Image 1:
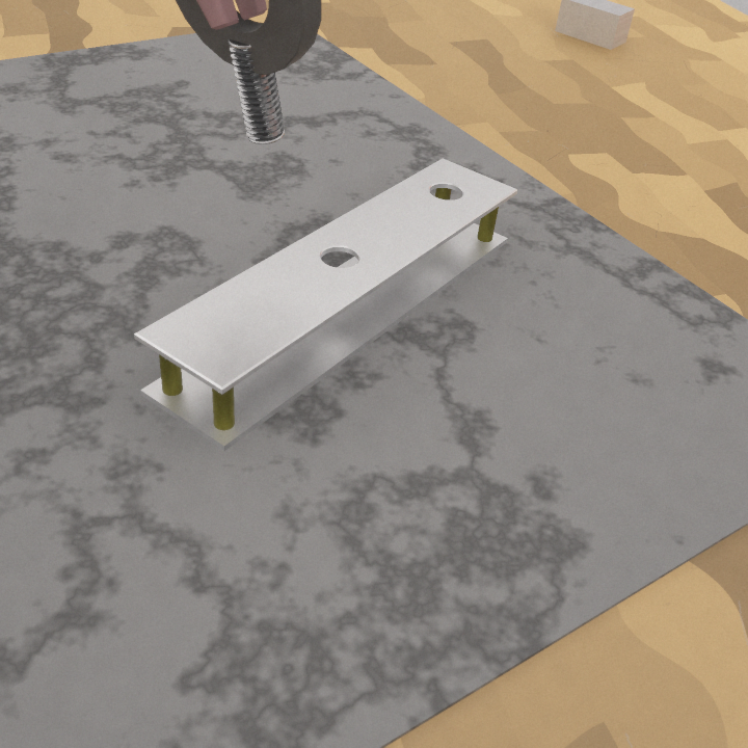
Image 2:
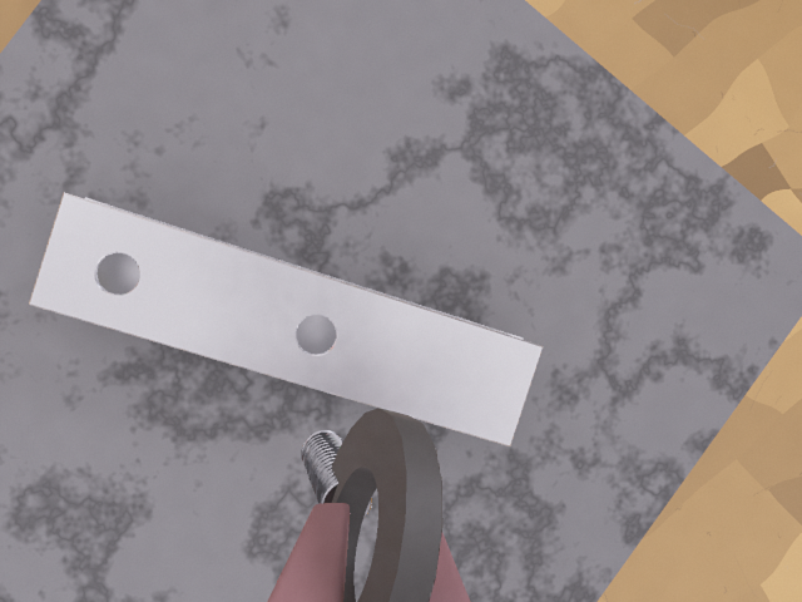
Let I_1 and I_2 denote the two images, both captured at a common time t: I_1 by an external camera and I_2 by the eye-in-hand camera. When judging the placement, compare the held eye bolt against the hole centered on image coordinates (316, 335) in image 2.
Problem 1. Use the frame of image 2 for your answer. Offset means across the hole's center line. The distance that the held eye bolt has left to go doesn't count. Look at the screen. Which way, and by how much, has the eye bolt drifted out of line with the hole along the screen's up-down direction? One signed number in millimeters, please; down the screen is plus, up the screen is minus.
+21.8 mm
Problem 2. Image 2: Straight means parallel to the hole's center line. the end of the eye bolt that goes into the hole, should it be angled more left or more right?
right
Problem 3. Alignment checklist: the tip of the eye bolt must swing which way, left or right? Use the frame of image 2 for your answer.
right
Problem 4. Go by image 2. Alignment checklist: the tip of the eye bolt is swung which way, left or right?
left
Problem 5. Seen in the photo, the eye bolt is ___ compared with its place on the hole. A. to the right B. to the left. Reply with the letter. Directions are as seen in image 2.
A
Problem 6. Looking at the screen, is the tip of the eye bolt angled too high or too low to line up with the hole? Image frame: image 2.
Too high
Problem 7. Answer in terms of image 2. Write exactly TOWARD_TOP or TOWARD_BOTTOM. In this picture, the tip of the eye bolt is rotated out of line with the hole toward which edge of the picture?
TOWARD_TOP
